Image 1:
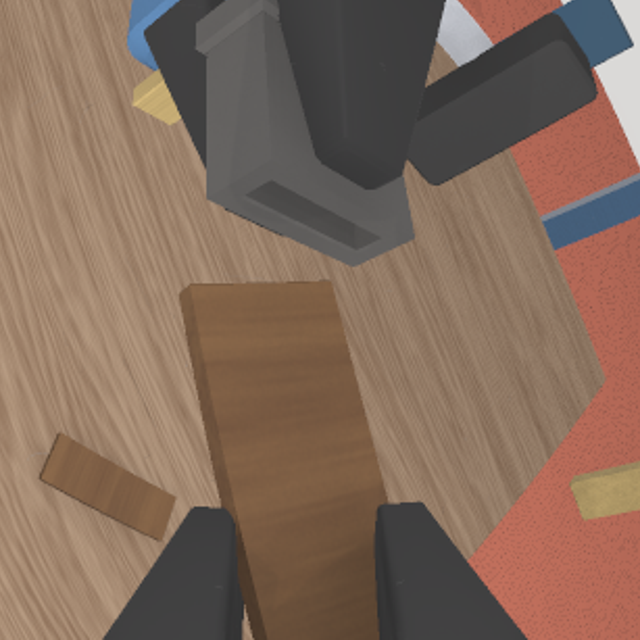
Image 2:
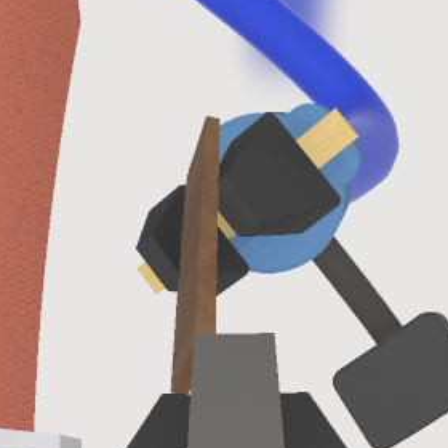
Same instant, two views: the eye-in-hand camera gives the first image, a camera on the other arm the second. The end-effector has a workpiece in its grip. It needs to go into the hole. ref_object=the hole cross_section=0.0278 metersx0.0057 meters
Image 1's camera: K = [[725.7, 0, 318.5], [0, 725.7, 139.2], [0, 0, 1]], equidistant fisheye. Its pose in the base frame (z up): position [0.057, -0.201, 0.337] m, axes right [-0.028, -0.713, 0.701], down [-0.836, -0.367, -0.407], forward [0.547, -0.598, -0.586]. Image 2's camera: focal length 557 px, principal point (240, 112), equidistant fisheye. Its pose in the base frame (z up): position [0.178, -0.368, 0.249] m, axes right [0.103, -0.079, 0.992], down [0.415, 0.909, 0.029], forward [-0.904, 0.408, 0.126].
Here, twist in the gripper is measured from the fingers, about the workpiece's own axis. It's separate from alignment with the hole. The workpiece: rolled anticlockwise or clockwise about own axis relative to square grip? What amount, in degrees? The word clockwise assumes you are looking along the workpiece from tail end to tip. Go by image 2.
Clockwise, 33 degrees
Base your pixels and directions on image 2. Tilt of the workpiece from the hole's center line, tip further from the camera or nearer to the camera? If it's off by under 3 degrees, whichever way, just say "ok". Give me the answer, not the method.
Further
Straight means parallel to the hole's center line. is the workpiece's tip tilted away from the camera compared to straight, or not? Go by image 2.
yes
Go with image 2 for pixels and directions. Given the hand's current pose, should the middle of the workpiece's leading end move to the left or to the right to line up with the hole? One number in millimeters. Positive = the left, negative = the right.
-9.2
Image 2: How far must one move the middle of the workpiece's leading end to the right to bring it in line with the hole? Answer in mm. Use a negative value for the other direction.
9.2
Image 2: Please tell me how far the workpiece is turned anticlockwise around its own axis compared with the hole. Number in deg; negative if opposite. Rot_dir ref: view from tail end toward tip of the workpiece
16
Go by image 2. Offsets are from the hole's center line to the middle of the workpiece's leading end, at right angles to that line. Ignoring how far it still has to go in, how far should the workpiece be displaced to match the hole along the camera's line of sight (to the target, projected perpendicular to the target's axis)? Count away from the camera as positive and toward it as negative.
-5.5 mm
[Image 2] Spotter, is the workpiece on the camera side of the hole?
No
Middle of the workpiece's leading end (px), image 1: (258, 286)
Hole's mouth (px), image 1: (317, 220)
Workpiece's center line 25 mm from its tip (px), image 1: (293, 439)
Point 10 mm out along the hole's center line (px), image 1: (323, 275)
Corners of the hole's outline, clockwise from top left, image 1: (244, 197), (271, 182), (382, 240), (356, 252)
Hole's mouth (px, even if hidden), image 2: (235, 393)
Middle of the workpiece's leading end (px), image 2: (191, 371)
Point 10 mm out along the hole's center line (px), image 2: (234, 356)
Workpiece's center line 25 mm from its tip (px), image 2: (195, 280)
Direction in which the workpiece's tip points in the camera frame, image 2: [0.01, 0.60, -0.80]
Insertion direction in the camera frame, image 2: [0.02, 0.41, -0.91]
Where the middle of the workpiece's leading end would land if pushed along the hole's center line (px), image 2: (188, 407)
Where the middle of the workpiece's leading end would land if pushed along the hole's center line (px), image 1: (255, 232)
